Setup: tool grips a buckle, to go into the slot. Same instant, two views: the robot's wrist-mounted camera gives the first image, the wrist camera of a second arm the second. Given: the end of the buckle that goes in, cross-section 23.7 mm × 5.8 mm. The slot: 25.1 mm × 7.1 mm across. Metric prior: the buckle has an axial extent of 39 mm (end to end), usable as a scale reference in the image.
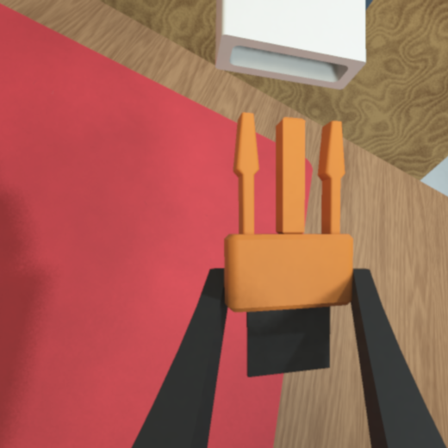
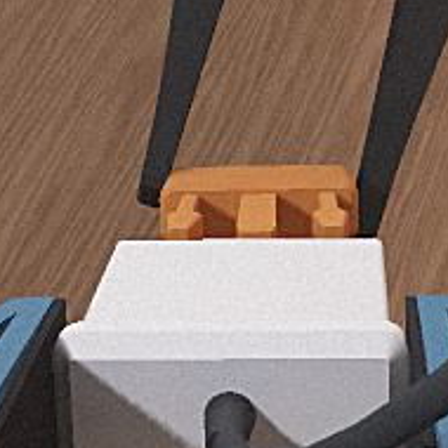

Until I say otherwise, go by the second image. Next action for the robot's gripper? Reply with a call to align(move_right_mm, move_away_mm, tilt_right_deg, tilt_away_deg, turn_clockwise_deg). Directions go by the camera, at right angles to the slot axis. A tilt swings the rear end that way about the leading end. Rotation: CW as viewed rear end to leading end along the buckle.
align(0.0, 0.2, 1, -8, 0)

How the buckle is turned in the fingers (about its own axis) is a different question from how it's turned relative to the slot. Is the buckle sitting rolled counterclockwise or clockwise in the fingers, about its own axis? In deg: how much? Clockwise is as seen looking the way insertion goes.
Clockwise, 17.2 deg

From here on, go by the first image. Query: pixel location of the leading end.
[290, 120]

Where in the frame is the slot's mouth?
[289, 65]

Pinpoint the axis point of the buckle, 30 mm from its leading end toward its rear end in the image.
[289, 262]

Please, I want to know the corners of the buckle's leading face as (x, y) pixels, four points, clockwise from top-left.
[242, 112], [342, 121], [331, 128], [237, 120]

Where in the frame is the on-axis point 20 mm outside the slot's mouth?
[289, 157]

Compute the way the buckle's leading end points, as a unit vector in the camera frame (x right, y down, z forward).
[0.00, -1.00, -0.09]

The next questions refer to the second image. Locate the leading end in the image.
[256, 250]

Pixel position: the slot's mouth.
[250, 290]

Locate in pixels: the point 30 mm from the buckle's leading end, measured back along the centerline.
[259, 205]

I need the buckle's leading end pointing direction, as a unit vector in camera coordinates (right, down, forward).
[0.02, 0.10, -1.00]

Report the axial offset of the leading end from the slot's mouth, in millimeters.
12.2 mm

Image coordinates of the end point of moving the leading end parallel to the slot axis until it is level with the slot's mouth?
[250, 288]

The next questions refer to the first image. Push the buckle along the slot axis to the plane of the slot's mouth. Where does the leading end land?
[290, 64]
